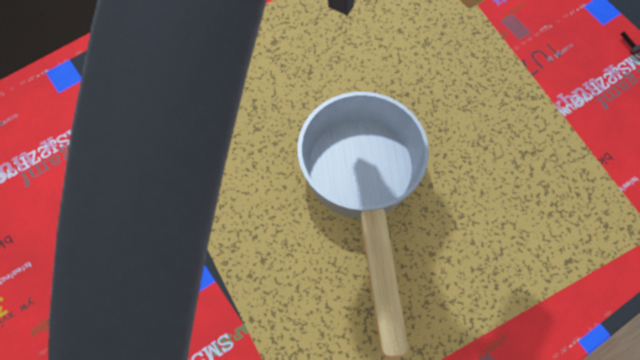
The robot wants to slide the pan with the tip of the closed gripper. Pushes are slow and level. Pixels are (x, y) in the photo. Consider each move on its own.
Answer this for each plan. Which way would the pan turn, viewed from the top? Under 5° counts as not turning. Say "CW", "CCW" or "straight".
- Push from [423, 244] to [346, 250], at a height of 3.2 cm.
CW
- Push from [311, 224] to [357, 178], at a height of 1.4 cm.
straight
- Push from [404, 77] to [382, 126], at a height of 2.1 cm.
straight
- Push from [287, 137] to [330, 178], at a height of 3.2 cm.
CCW
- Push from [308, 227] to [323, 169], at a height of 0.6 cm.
CW
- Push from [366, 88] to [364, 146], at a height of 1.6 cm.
straight
